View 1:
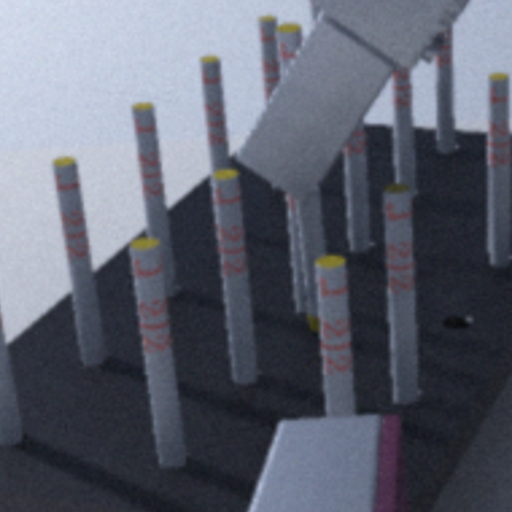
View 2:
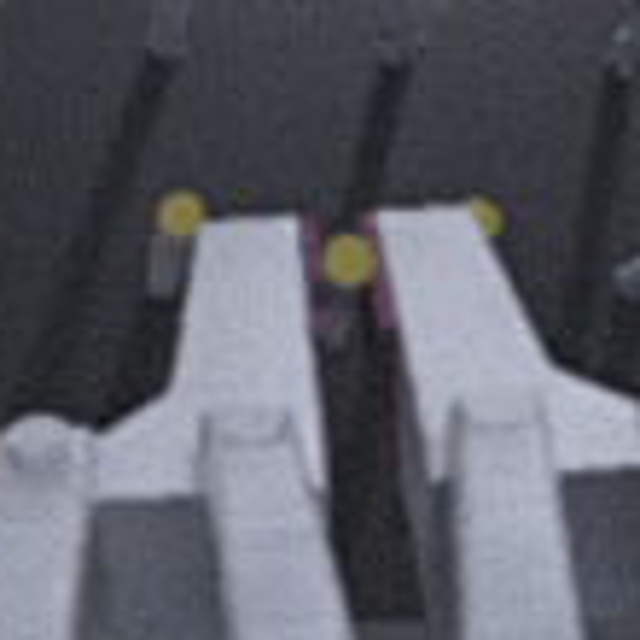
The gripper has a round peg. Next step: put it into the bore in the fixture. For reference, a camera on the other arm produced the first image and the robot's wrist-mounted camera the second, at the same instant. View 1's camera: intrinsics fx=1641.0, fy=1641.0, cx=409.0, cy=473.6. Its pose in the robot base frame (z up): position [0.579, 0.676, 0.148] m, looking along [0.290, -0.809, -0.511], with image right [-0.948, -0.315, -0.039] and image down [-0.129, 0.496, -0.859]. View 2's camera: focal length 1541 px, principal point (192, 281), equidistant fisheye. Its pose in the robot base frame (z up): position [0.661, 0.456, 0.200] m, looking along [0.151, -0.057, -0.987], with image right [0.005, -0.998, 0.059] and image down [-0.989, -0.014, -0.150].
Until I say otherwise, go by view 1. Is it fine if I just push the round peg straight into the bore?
Not yet. Swing the round peg's back end 6 deg away from the camera, pivoting on its tip. Shift the round peg 24.4 mm right and 1.7 mm away from the camera. Then slide it straight in.
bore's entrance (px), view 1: (457, 322)
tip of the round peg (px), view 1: (321, 325)
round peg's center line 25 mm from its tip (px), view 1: (307, 201)
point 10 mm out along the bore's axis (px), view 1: (455, 271)
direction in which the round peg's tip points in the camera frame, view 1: [0.06, 0.80, 0.60]
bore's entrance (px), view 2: (408, 522)
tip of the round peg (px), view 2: (326, 332)
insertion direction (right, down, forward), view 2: [-0.06, 0.15, 0.99]
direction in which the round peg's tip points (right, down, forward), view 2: [0.05, 0.14, 0.99]
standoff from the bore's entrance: 1.4 mm
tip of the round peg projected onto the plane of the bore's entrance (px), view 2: (324, 333)
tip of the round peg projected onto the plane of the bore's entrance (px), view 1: (322, 333)
